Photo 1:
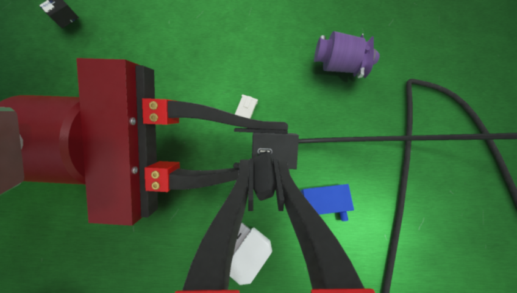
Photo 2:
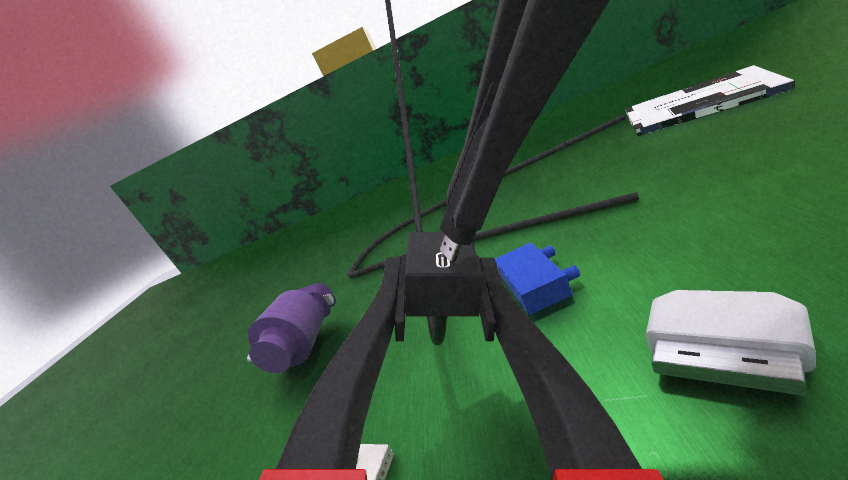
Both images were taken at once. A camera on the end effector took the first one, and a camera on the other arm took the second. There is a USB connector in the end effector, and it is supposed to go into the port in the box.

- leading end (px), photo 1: (262, 153)
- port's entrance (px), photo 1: (265, 151)
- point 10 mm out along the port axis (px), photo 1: (265, 154)
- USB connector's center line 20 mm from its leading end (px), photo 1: (263, 170)
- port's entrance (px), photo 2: (442, 259)
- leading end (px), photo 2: (447, 255)
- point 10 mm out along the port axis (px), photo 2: (443, 232)
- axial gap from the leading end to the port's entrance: 2.6 mm
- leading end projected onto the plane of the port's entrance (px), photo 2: (447, 262)
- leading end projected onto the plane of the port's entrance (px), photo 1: (262, 153)

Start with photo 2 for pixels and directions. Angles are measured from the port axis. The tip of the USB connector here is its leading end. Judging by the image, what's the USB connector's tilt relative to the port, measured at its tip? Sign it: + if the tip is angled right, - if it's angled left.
-18°

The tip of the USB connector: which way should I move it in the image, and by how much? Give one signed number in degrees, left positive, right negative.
-18°

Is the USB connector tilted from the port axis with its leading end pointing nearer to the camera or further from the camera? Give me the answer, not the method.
nearer

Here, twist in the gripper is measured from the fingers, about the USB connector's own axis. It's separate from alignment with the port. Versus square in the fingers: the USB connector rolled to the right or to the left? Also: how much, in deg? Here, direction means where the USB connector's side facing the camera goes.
25° right

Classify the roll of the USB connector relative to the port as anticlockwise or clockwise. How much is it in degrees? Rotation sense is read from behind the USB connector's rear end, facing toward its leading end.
26° anticlockwise

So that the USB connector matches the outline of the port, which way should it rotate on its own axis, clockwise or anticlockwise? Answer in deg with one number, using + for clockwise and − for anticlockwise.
26

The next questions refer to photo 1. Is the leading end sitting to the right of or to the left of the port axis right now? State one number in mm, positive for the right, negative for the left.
-1.8

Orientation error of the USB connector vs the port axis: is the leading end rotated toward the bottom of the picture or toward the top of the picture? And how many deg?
19° up

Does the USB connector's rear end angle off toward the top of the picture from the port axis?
no
